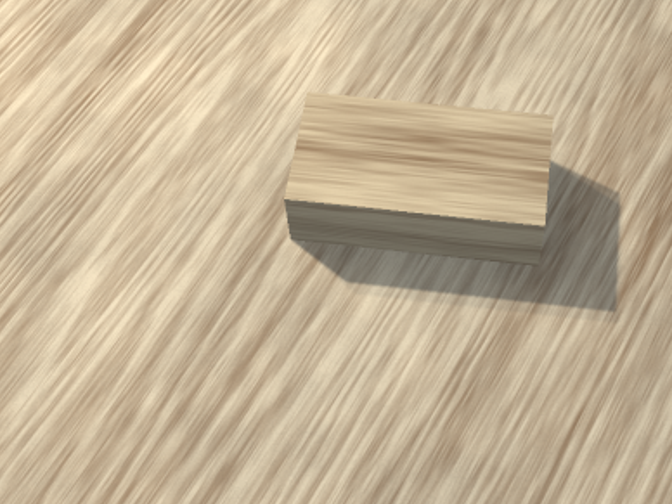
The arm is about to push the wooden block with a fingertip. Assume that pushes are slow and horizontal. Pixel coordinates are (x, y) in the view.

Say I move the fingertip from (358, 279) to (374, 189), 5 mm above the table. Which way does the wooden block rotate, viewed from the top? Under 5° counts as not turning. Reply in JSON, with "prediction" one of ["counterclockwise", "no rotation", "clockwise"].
{"prediction": "clockwise"}
